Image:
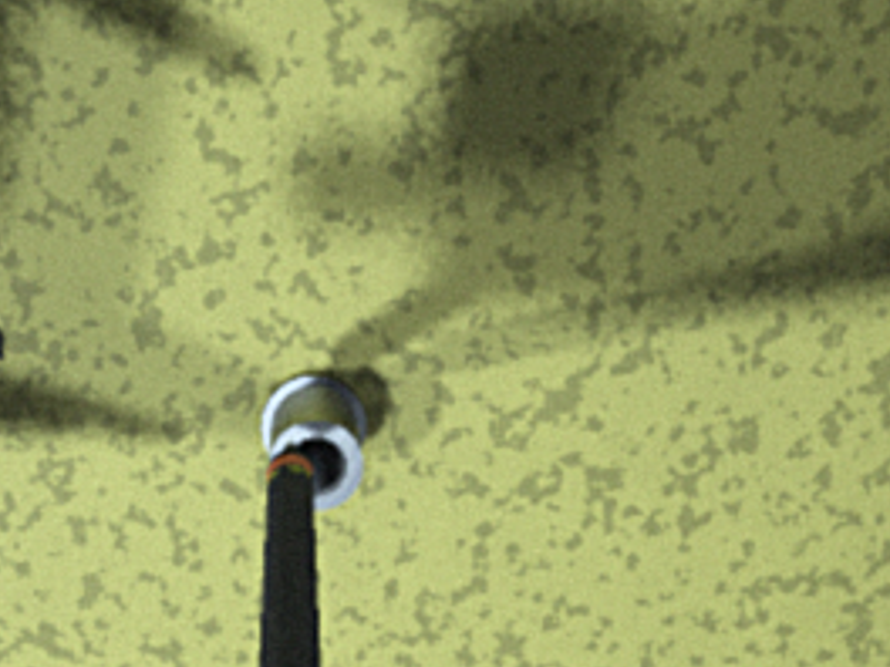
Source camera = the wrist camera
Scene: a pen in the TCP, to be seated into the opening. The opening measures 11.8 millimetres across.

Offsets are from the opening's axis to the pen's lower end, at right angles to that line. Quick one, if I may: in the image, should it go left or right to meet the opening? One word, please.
right

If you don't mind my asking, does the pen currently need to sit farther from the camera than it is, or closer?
farther
